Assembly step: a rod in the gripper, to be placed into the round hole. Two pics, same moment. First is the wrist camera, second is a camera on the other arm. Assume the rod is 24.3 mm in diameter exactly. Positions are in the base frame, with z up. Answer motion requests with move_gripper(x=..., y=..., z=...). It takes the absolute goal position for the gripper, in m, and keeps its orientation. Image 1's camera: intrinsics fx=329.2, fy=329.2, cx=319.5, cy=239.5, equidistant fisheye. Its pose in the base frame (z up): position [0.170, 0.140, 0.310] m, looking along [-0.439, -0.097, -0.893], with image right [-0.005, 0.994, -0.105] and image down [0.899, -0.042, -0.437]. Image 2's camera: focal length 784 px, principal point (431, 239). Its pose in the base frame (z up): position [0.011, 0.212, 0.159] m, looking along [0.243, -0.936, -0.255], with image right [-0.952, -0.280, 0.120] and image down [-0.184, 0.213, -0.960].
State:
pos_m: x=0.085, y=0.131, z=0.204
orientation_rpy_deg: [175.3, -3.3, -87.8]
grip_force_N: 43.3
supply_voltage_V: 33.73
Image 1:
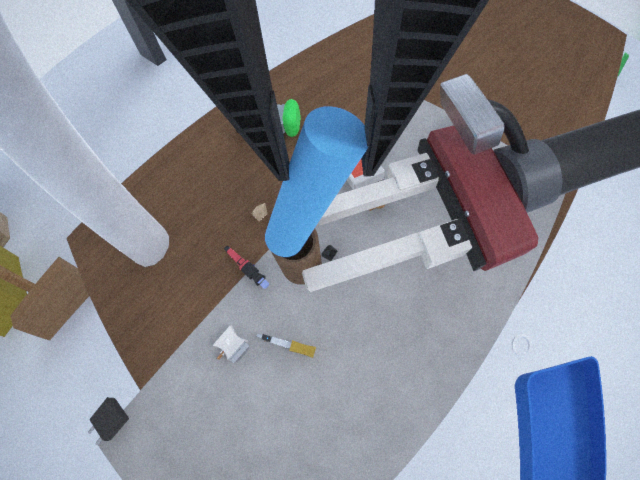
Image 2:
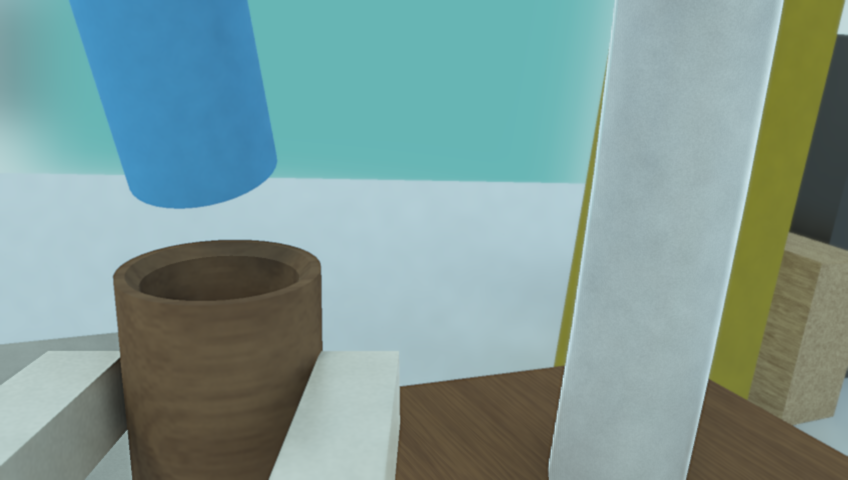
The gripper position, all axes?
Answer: x=0.085, y=0.131, z=0.204
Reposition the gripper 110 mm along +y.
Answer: move_gripper(x=0.085, y=0.241, z=0.204)
